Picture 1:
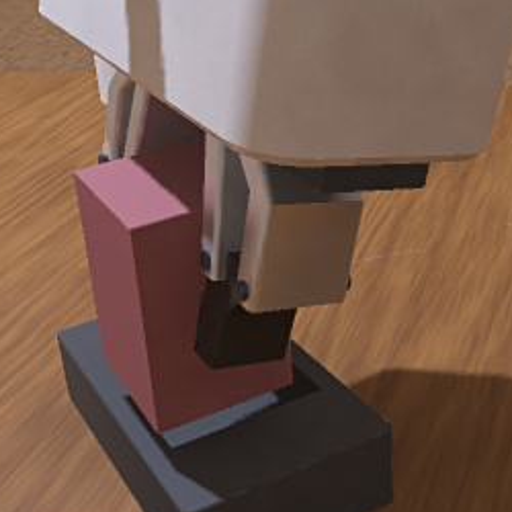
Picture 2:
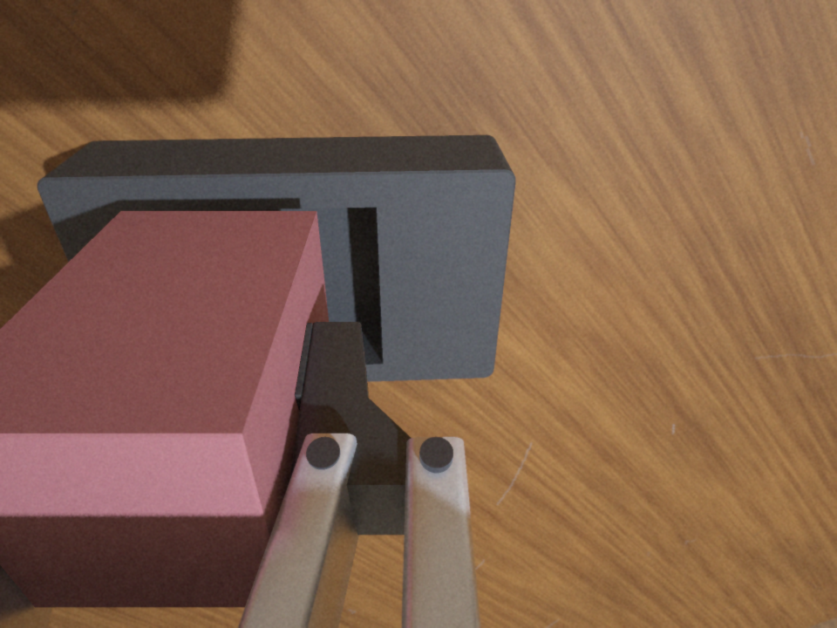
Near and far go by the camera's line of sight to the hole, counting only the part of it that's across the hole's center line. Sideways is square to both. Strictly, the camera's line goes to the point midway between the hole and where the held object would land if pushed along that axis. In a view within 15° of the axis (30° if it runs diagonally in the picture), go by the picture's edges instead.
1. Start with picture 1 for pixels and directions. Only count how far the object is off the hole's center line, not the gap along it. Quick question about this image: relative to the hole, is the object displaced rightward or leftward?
It's displaced leftward.
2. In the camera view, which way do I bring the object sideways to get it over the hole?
To the right
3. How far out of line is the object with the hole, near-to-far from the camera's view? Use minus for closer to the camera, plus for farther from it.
-9.8 mm
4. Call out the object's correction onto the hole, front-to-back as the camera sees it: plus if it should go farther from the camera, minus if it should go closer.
+9.8 mm
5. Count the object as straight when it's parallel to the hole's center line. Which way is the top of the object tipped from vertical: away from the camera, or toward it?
toward
